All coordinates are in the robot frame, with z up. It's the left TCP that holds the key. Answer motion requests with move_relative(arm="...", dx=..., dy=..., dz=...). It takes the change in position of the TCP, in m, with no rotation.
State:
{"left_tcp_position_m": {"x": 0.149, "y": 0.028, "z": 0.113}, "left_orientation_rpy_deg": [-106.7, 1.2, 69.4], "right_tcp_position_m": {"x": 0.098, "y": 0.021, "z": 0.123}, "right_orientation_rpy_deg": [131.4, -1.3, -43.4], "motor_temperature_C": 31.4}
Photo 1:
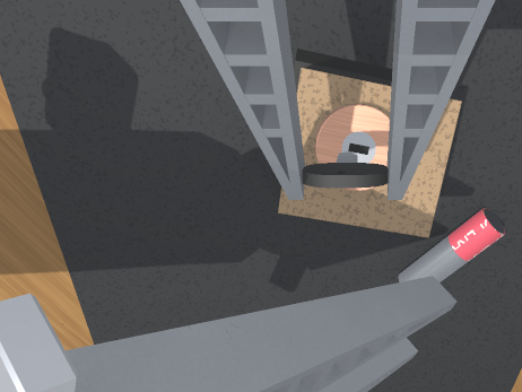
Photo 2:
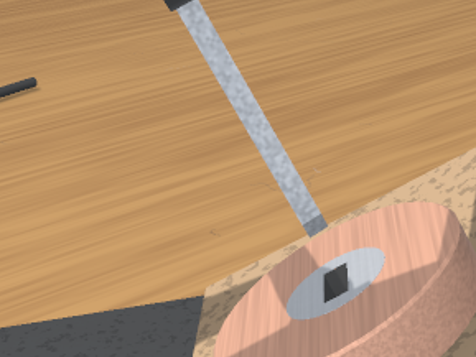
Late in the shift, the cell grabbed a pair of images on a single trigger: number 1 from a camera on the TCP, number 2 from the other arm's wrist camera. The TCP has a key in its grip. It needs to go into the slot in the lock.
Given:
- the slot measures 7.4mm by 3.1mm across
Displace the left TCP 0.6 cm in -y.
move_relative(arm="left", dx=0.000, dy=-0.006, dz=0.000)

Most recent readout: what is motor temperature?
31.4 C
